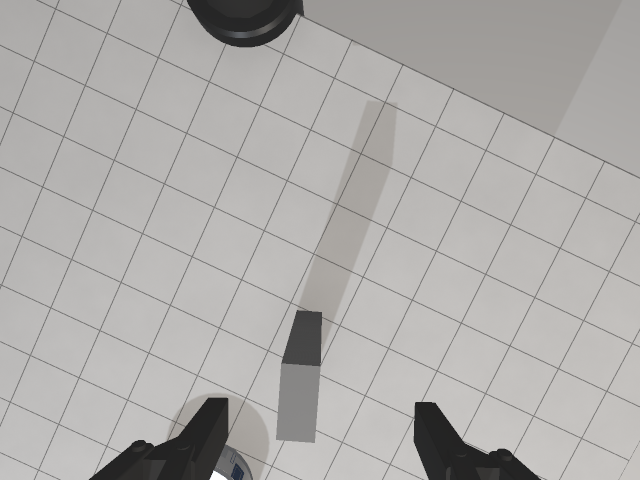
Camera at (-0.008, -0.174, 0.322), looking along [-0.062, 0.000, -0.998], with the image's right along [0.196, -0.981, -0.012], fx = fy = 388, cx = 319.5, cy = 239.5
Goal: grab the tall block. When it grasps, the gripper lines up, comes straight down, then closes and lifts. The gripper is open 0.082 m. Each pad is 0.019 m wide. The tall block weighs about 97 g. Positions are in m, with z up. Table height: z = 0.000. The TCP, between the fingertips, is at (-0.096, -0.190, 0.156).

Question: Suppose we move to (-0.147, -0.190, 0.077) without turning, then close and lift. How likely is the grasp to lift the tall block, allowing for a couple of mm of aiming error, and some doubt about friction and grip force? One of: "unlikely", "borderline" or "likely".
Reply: unlikely

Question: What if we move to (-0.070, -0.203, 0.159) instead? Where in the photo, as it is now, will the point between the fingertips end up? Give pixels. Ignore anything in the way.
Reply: (361, 370)
